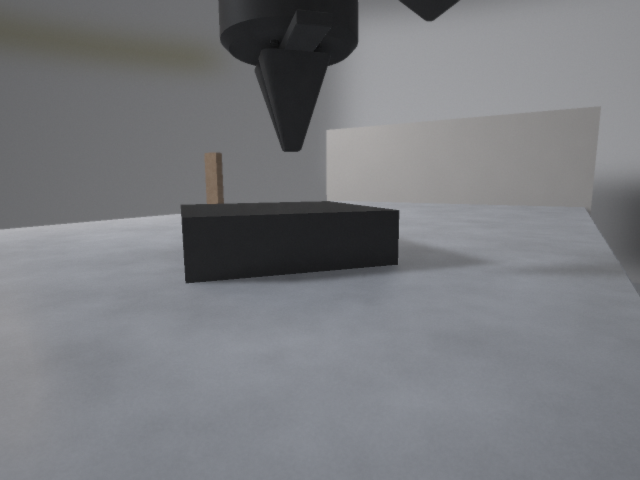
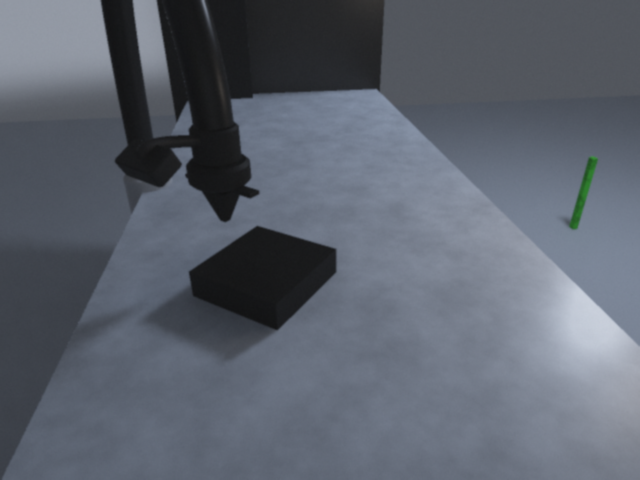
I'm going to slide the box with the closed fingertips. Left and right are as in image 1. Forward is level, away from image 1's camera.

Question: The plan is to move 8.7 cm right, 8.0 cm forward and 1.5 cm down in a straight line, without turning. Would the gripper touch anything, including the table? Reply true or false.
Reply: false
